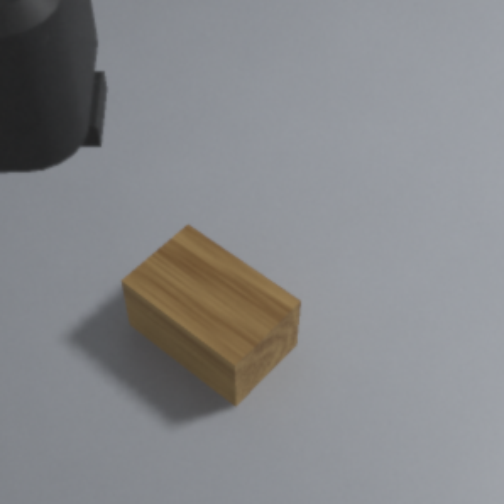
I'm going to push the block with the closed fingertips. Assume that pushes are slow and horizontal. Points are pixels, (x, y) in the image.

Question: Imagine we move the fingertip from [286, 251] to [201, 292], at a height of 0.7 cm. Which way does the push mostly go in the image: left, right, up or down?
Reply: left

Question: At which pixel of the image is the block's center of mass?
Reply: [211, 313]

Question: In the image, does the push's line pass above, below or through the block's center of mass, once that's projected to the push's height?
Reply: Above it

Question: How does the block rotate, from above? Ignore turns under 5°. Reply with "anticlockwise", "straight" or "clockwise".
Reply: anticlockwise
